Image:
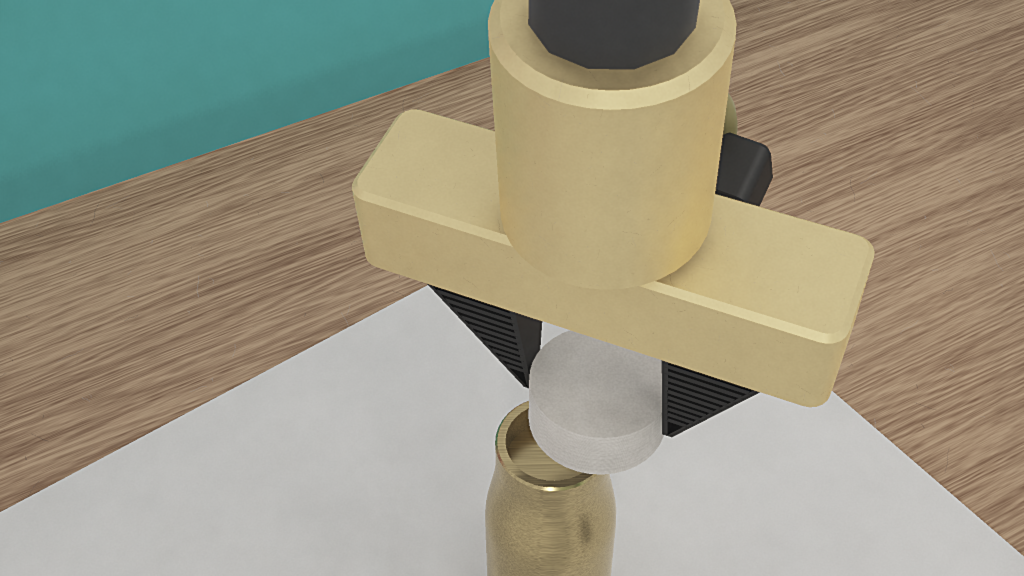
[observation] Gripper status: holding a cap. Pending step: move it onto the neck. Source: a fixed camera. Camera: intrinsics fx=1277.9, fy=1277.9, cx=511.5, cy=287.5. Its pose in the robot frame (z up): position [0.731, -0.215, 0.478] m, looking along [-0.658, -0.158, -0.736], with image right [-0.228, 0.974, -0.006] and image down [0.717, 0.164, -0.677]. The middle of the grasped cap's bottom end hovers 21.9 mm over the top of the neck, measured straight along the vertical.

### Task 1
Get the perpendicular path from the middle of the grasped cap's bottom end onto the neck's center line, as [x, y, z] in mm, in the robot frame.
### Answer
[-2.3, -15.9, 0.0]
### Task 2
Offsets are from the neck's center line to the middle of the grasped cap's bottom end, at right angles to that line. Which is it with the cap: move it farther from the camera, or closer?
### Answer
Move it farther from the camera, 4.8 mm.
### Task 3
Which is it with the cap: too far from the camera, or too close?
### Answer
Too close to the camera, 4.8 mm.
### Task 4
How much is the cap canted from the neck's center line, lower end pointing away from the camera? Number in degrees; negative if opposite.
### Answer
0
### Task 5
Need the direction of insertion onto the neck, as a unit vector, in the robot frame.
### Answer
[0.00, 0.00, -1.00]
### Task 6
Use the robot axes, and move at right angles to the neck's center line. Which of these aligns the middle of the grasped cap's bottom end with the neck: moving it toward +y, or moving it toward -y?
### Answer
-y
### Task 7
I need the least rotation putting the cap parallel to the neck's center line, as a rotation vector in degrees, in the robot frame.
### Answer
[0, 0, 0]
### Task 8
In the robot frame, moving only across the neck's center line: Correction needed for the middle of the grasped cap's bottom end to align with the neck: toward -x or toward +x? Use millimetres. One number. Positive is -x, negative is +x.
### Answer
2.3
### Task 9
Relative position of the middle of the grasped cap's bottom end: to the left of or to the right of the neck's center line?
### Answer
right
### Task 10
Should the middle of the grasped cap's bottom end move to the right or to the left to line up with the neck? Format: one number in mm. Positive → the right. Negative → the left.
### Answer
-15.3
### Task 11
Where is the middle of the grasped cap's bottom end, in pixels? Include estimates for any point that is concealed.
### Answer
(597, 417)
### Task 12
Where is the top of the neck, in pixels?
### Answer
(552, 440)
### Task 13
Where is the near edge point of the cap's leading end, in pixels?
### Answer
(595, 474)
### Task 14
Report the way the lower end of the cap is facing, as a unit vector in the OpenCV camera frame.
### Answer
[0.00, 0.68, 0.74]
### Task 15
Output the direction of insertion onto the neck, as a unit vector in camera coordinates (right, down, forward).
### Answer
[0.01, 0.68, 0.74]
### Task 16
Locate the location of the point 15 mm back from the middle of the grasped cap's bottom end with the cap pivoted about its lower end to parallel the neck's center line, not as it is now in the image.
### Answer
(599, 390)
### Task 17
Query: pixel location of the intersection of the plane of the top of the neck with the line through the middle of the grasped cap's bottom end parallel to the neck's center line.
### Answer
(594, 454)
